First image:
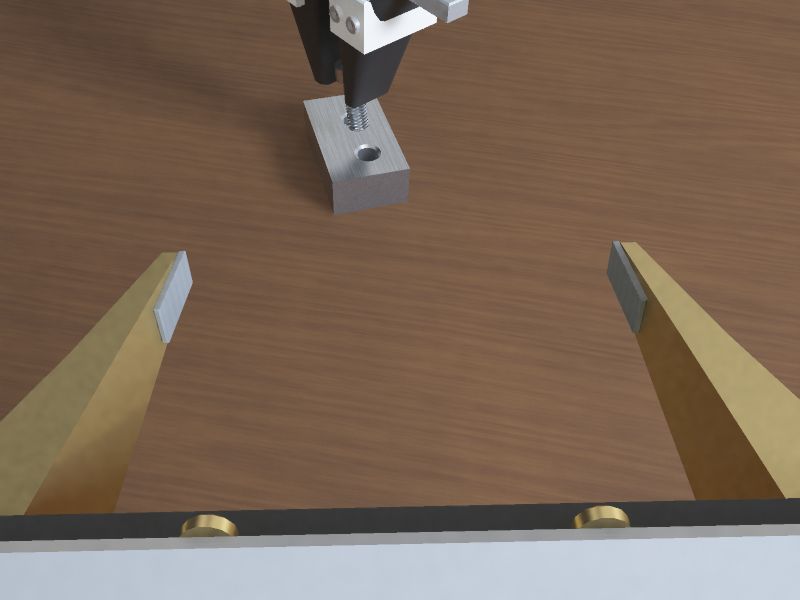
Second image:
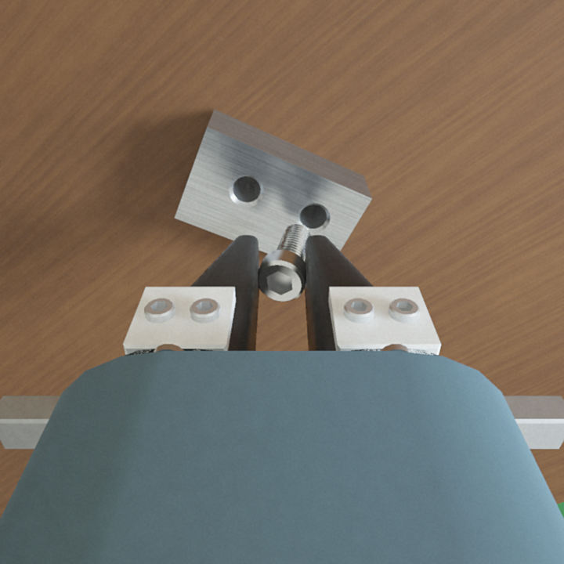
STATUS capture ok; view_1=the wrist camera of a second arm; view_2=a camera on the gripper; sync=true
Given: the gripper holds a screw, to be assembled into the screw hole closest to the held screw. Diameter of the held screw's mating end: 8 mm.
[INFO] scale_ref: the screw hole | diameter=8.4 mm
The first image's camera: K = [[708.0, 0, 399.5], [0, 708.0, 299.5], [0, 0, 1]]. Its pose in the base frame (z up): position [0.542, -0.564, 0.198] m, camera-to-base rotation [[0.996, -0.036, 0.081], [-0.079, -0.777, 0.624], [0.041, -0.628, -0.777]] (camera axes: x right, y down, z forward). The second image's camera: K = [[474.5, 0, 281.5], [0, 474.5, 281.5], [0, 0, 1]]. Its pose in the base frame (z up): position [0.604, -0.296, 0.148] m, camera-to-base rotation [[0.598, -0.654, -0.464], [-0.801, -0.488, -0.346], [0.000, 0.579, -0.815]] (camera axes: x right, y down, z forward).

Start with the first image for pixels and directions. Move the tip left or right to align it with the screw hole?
Right

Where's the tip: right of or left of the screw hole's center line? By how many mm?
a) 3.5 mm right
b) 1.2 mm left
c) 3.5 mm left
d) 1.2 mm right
c
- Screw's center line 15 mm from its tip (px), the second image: (288, 260)
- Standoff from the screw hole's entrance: 9.4 mm
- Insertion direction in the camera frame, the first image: [-0.04, 0.63, 0.78]
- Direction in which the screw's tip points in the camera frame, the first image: [0.07, 0.75, 0.66]

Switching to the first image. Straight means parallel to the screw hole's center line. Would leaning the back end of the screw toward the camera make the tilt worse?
No

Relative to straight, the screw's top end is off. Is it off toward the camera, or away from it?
away
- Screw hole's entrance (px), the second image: (313, 218)
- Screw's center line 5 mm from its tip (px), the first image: (357, 115)
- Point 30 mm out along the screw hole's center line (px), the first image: (368, 86)
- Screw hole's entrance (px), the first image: (367, 152)
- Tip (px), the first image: (358, 127)
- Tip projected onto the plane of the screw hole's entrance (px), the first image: (358, 146)
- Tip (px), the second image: (297, 234)
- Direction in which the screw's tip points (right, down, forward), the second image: [0.20, -0.55, 0.81]

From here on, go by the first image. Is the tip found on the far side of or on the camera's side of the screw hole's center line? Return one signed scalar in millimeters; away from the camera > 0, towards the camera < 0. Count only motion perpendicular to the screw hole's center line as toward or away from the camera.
+3.7

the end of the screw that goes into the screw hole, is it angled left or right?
right

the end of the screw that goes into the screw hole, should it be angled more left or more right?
left
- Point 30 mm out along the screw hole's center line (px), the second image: (319, 273)
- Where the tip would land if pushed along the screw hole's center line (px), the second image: (296, 219)
